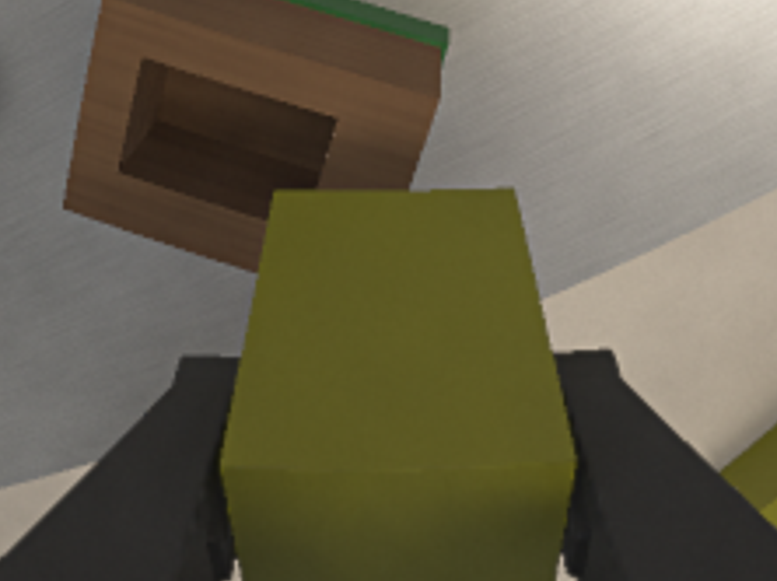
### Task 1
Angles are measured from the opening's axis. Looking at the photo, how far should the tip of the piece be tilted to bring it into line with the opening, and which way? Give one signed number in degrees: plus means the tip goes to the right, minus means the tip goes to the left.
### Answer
5°
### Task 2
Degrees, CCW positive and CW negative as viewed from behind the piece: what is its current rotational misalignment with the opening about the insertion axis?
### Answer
17°
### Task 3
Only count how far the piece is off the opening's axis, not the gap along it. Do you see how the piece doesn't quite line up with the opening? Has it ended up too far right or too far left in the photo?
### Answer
It's ended up too far right.
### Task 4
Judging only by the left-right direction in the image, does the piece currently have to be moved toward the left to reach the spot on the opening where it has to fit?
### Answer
Yes
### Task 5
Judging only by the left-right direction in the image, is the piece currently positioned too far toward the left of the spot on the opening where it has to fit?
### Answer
No
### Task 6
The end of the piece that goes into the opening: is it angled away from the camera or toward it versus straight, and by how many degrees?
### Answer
Toward the camera, 3°
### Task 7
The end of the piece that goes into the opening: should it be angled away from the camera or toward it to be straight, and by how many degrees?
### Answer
Away from the camera, 3°
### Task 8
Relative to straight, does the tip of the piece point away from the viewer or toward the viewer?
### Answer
toward
